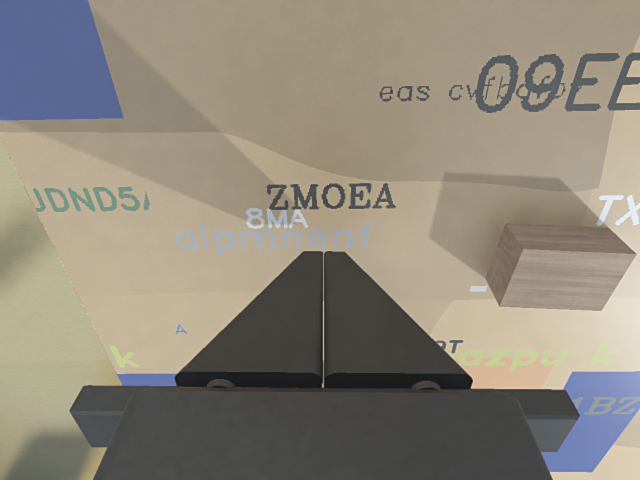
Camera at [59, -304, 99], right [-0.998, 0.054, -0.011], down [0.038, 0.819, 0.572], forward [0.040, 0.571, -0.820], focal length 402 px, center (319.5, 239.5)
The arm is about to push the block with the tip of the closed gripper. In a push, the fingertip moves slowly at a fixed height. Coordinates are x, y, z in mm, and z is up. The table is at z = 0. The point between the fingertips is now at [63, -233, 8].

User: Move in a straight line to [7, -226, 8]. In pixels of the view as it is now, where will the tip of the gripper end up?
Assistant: [515, 272]

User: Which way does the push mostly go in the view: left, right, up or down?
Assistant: right

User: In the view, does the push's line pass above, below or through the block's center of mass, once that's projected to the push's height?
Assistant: Through it

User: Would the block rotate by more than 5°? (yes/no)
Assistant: no
